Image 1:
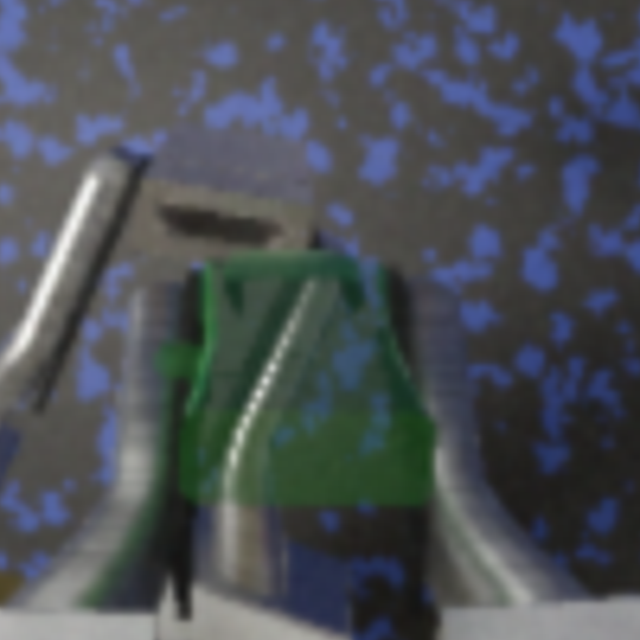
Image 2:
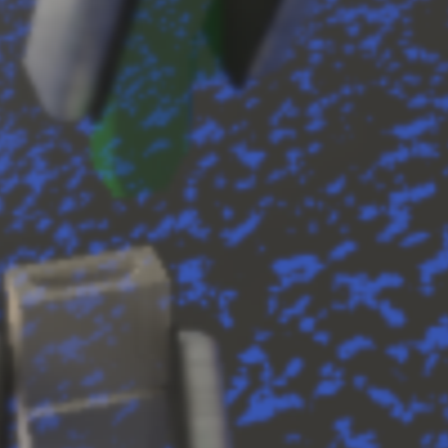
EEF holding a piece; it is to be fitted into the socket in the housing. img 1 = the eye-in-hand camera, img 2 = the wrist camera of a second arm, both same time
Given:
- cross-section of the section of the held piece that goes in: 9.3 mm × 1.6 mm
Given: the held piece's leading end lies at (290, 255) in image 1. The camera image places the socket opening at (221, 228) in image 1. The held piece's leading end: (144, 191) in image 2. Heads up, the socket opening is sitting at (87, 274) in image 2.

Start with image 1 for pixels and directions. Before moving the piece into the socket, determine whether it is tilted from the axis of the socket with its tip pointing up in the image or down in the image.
Up
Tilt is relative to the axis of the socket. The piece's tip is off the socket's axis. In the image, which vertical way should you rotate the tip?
Down
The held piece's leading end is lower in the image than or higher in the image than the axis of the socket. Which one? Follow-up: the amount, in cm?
Lower, 0.1 cm
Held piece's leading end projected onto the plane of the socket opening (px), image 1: (290, 237)
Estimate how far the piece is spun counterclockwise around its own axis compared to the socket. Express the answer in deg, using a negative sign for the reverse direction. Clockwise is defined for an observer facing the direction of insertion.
8
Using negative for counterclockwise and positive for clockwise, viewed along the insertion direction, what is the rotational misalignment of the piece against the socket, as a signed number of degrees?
-8°
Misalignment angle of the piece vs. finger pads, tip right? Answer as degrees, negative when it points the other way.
-1
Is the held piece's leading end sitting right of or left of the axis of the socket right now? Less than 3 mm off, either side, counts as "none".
Right
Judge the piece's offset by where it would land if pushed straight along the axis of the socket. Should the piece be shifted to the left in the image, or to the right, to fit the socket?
It should be shifted to the left.
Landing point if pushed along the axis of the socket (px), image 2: (144, 264)
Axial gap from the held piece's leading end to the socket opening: 0.8 cm
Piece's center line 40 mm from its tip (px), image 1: (307, 446)
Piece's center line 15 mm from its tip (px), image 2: (149, 34)
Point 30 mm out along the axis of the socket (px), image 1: (203, 314)
